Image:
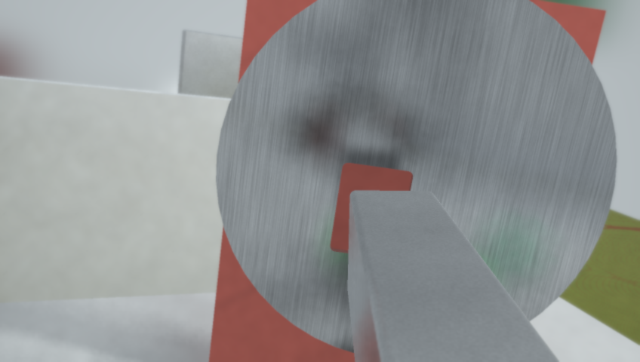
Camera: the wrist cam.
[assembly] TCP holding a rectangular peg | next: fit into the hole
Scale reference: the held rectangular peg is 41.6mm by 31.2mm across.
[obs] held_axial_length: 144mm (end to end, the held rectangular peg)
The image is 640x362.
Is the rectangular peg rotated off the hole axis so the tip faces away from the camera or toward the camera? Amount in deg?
0°
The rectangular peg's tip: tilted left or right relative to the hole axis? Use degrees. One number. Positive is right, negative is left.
0
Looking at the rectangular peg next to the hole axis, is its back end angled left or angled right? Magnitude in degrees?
0°
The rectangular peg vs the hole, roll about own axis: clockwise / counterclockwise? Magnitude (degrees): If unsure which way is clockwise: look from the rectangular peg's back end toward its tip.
8° counterclockwise
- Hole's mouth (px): (370, 212)
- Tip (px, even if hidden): (389, 243)
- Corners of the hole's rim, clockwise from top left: (343, 161), (414, 171), (397, 260), (329, 250)
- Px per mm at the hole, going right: 2.2
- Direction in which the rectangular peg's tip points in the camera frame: [0.00, -0.24, 0.97]
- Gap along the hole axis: 41.1 mm
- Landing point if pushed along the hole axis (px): (378, 211)
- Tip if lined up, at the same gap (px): (380, 244)
